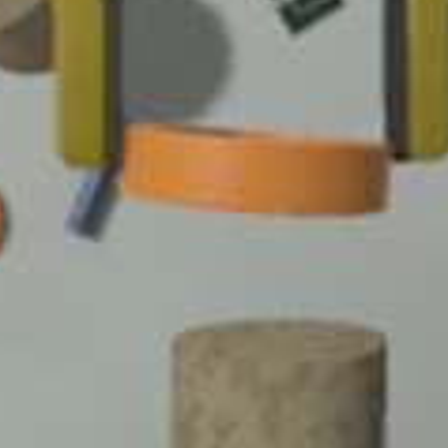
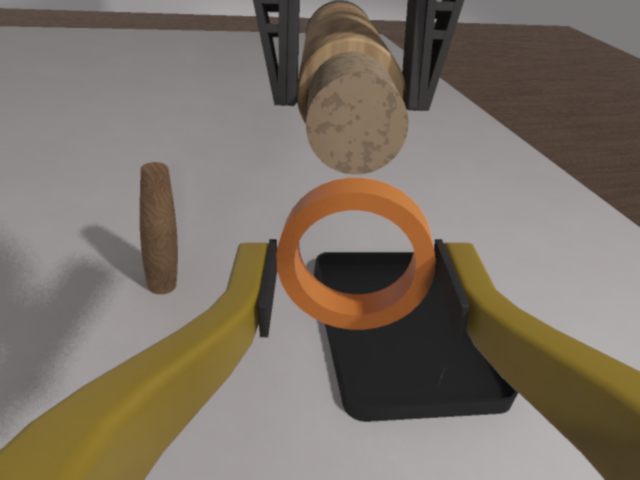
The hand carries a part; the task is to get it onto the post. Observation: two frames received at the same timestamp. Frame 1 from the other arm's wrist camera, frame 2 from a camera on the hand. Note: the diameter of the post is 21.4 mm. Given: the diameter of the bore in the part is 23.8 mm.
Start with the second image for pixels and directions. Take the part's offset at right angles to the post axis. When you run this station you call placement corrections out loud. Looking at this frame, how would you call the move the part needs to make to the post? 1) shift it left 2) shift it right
2

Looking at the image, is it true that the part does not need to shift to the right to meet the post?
No

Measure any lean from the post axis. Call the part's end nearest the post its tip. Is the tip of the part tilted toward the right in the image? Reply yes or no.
yes

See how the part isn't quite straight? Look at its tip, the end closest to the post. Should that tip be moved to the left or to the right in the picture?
Left

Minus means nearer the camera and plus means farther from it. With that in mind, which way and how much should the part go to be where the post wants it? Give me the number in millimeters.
-21.6 mm

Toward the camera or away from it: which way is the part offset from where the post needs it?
Away

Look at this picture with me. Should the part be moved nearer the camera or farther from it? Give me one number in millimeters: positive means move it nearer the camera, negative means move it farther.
+21.6 mm
